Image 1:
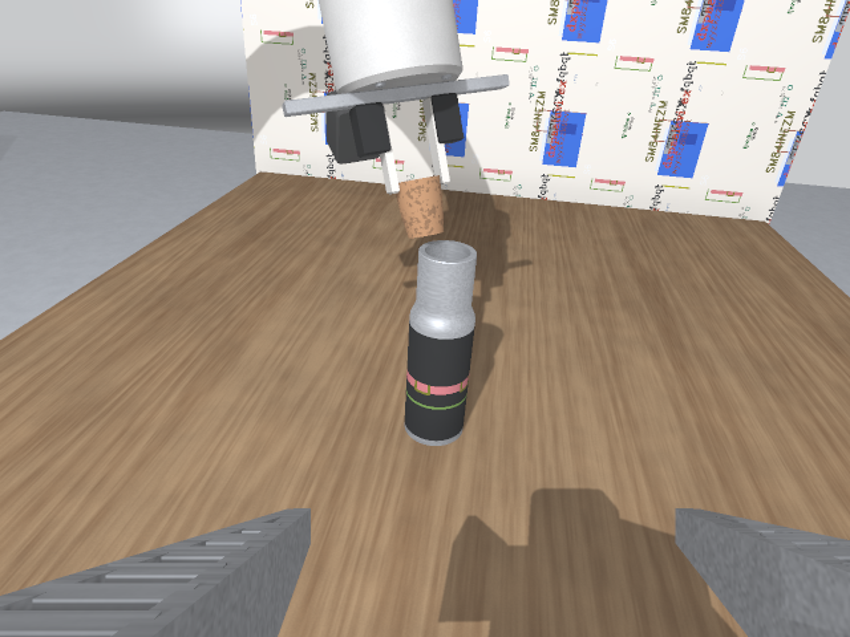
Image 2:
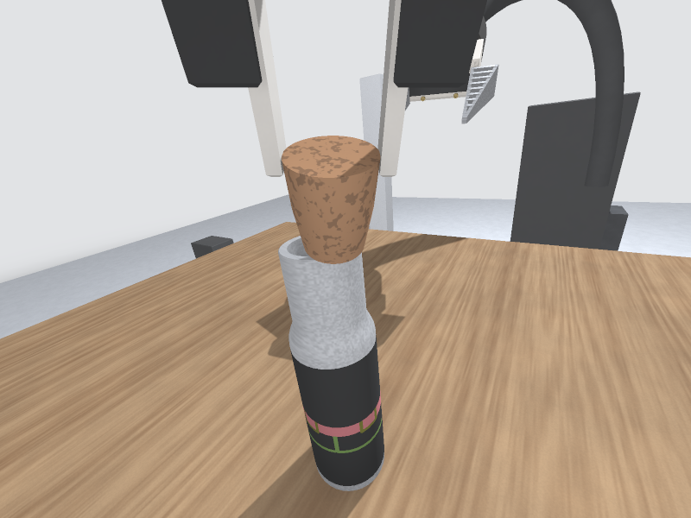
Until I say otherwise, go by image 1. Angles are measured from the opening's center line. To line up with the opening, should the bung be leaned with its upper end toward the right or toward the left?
Its upper end should be leaned toward the right.

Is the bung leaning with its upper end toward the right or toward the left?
Its upper end is leaning toward the left.

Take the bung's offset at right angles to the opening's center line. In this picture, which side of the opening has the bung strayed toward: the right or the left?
It has strayed toward the left.

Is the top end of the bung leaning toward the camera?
No

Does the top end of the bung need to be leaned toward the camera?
Yes

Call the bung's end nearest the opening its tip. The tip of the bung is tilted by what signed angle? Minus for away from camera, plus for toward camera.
+16°

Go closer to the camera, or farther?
Closer.

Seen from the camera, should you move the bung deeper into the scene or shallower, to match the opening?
Shallower
